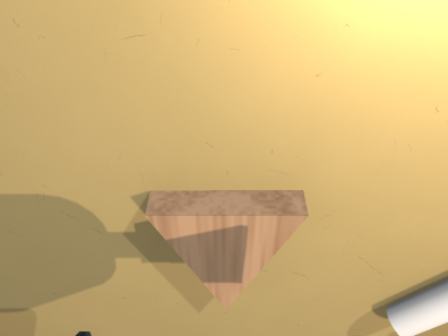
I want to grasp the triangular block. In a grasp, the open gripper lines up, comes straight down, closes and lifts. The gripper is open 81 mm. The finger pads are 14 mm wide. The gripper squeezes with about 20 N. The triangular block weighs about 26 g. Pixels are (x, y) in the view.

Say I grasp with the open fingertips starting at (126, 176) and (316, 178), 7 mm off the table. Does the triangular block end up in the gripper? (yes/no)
no
